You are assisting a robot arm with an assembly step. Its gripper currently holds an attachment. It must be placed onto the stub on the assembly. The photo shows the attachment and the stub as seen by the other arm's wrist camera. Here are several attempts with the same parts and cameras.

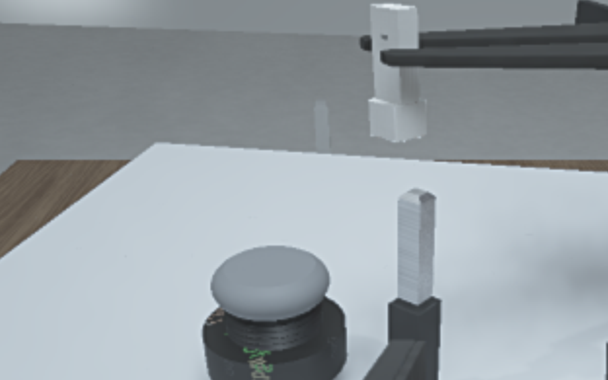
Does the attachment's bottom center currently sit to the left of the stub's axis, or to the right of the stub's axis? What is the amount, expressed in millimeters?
6.7 mm left

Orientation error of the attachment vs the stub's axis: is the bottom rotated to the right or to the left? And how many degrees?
2.7 degrees right

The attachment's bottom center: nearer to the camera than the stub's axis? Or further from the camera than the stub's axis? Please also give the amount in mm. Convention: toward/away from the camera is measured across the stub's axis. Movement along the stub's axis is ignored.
4.2 mm further

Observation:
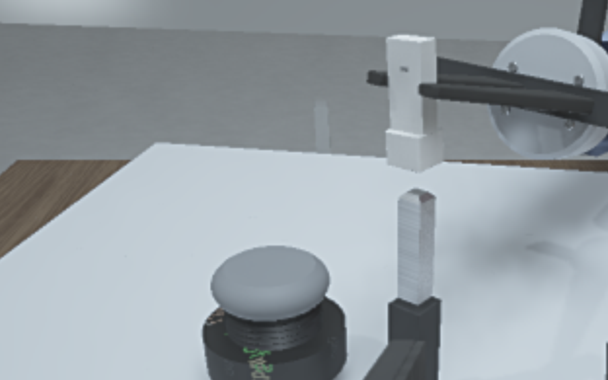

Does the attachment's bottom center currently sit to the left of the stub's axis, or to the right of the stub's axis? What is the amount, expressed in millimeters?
0.9 mm left

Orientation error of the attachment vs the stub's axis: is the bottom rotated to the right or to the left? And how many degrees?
2.9 degrees right

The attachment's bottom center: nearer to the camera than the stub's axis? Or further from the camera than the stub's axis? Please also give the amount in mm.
1.1 mm nearer

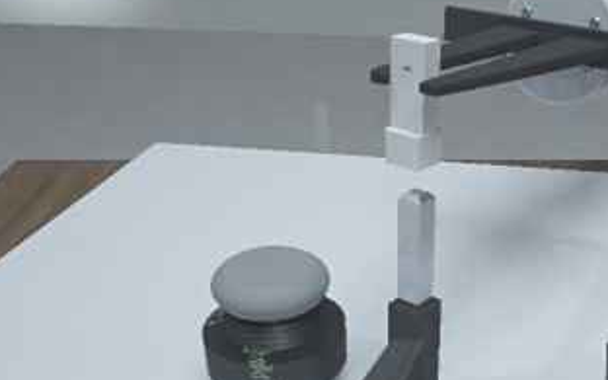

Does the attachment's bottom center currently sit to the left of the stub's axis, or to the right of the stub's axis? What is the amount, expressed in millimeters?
1.5 mm left

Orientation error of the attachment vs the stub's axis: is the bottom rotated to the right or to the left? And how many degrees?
0.0 degrees

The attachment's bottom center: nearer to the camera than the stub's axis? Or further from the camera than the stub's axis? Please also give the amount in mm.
0.0 mm

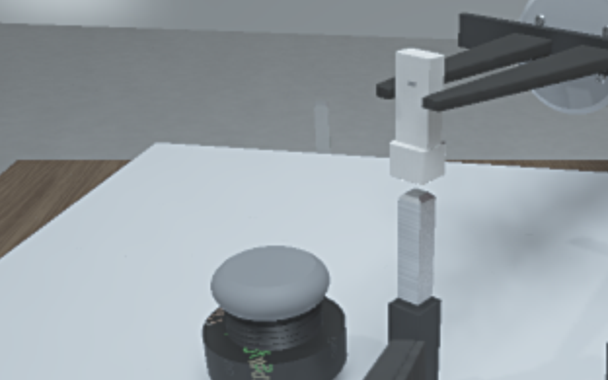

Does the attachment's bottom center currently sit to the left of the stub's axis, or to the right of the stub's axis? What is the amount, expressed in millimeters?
0.0 mm

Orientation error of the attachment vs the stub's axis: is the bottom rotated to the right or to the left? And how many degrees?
0.0 degrees

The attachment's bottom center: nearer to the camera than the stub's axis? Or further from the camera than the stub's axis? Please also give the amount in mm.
0.0 mm

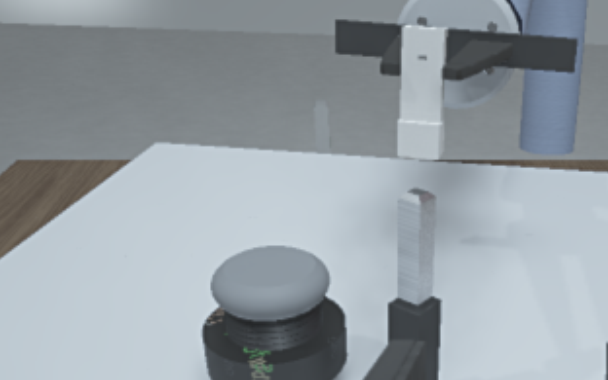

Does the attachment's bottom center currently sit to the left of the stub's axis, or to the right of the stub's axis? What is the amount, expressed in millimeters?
0.9 mm right

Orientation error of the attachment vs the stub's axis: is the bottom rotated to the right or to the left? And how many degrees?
0.8 degrees left

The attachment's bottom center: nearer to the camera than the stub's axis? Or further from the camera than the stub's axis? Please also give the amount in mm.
1.4 mm further
